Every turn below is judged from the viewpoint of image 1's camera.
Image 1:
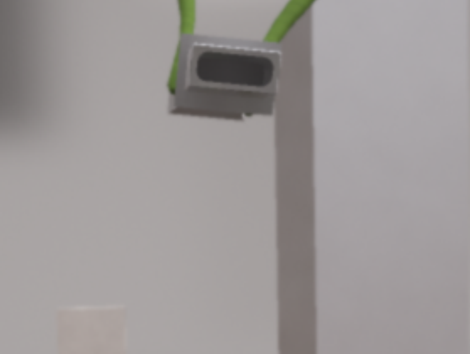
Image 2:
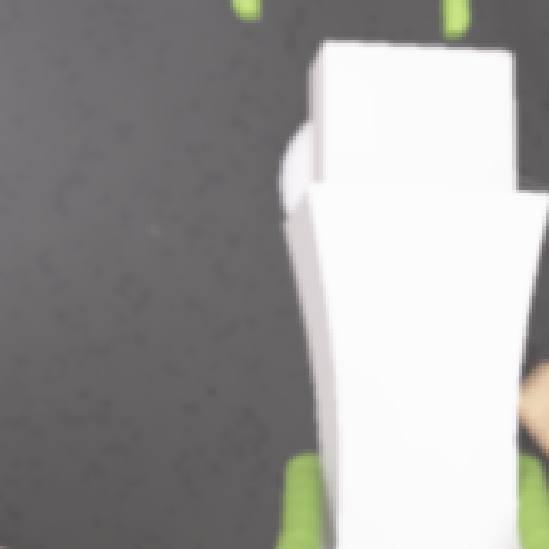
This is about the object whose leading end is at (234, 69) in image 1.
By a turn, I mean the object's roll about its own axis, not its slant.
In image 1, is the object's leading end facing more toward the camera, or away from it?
toward
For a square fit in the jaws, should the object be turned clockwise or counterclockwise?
clockwise
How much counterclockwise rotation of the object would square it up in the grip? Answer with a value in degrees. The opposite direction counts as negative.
-10.3
